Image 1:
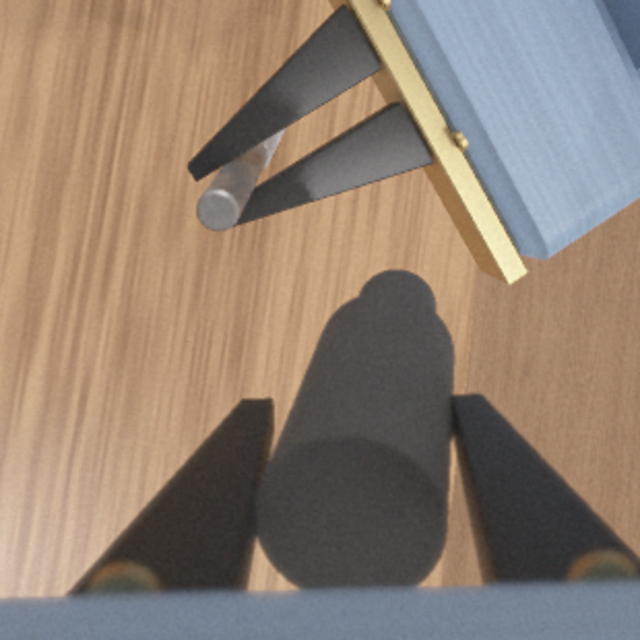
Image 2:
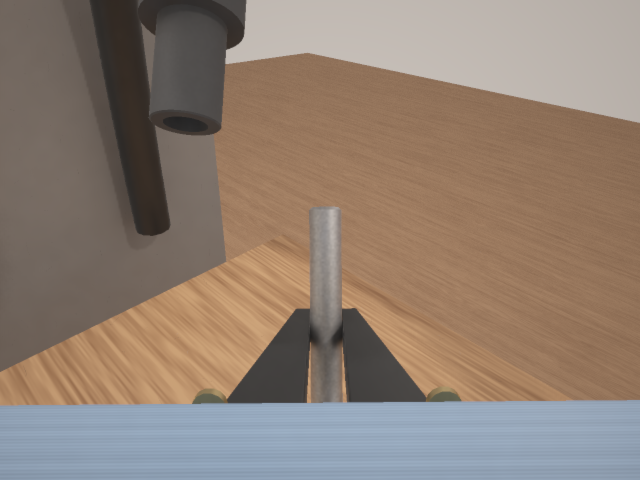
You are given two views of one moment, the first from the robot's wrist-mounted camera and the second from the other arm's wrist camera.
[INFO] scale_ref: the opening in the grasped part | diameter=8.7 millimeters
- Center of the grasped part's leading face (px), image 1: (397, 306)
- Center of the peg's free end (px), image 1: (217, 211)
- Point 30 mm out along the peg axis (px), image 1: (188, 259)
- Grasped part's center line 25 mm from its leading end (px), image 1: (383, 367)
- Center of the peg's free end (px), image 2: (325, 207)
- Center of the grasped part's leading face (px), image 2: (185, 124)
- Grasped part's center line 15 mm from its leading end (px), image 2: (190, 52)
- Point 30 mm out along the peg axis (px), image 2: (324, 86)
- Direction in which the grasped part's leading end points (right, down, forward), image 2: [-0.04, 0.99, -0.10]
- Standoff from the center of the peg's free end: 15.6 mm
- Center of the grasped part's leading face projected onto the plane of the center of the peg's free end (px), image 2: (186, 202)
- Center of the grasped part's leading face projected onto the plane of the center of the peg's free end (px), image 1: (393, 278)
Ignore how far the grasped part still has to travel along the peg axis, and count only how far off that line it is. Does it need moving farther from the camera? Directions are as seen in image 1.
No.
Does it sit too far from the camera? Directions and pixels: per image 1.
Yes.
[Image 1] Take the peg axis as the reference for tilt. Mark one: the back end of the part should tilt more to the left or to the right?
right
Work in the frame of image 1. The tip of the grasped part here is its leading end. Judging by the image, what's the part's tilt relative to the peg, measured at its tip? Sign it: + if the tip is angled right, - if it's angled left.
7°
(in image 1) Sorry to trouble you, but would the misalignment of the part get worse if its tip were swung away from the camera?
No
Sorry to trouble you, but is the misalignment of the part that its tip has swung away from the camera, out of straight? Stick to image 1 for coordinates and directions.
No
